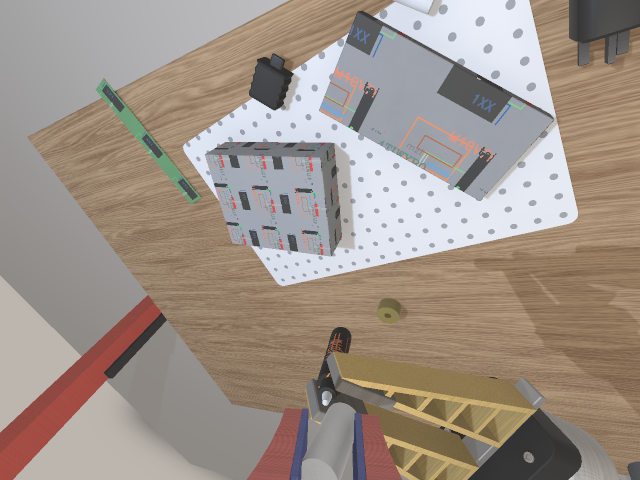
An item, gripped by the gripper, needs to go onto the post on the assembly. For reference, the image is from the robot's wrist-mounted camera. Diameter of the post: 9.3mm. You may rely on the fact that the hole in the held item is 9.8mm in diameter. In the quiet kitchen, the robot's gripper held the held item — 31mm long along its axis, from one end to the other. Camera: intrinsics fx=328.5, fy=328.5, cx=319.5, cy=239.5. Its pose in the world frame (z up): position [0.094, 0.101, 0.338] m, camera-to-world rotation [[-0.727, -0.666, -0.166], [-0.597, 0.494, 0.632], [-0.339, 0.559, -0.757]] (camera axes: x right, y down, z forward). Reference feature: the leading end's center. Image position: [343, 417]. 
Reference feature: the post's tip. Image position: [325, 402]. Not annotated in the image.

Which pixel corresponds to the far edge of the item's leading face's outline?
[340, 432]
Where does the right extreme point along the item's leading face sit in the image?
[359, 424]
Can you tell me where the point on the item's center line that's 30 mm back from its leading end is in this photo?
[318, 477]
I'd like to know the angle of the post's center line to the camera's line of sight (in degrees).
36°
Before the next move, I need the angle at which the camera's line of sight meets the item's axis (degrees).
39°
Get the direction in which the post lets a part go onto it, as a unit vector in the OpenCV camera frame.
[0.17, -0.15, 0.98]
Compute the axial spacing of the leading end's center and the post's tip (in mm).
8.1 mm
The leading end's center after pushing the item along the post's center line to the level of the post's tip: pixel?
[345, 405]
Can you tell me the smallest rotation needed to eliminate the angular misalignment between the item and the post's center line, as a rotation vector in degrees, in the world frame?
[7, -6, -4]
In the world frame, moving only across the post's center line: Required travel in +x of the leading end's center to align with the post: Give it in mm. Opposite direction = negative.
6.2
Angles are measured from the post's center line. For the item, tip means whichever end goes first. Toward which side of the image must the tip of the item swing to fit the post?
Left
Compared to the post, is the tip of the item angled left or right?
Right.
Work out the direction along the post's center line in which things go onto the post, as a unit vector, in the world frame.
[-0.19, 0.44, -0.88]
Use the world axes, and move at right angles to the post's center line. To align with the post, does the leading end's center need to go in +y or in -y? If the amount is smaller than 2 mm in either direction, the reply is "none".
+y
